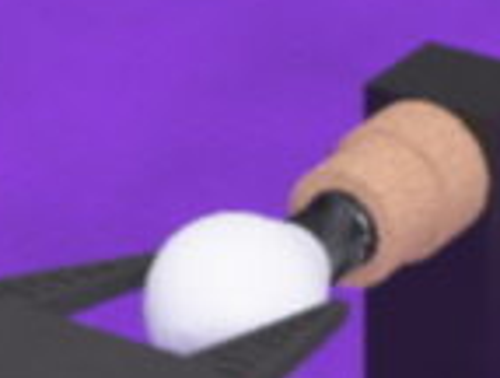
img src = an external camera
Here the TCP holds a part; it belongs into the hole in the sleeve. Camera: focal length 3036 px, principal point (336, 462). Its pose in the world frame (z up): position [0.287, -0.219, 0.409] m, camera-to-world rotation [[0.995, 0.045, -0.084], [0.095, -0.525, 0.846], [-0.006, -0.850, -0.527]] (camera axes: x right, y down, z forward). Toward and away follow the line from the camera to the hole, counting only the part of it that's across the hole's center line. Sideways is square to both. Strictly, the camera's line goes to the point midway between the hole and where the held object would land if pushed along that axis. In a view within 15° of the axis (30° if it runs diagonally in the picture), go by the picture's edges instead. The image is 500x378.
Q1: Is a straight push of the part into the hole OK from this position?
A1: Yes. It's lined up and straight, so guide it straight in.
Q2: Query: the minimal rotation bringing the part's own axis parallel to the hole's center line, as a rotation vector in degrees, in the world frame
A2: [1, 0, 0]
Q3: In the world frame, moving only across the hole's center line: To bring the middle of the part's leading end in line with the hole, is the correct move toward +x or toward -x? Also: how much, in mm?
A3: 0.2 mm -x
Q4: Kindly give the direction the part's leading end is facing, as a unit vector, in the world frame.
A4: [0.46, 0.89, -0.01]
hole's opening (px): (342, 228)
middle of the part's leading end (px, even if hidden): (340, 231)
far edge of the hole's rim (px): (316, 247)
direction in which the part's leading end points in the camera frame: [0.54, -0.43, 0.72]
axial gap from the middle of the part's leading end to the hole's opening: 1.2 mm
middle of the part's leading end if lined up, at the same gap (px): (339, 230)
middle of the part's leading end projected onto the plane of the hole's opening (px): (343, 229)
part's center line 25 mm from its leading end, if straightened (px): (272, 280)
